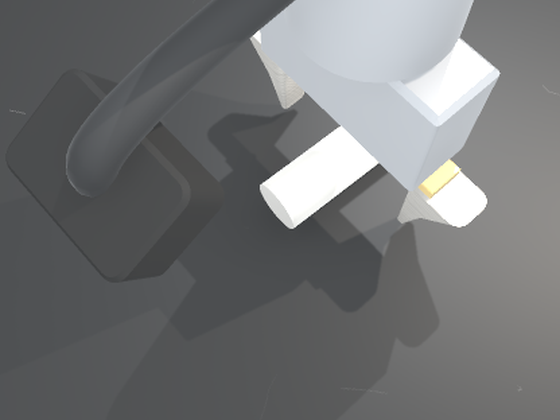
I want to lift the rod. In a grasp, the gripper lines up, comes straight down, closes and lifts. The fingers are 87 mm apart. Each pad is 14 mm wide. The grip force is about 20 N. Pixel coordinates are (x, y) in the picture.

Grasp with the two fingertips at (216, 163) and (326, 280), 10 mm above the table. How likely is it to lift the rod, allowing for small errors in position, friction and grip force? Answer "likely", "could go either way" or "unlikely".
could go either way
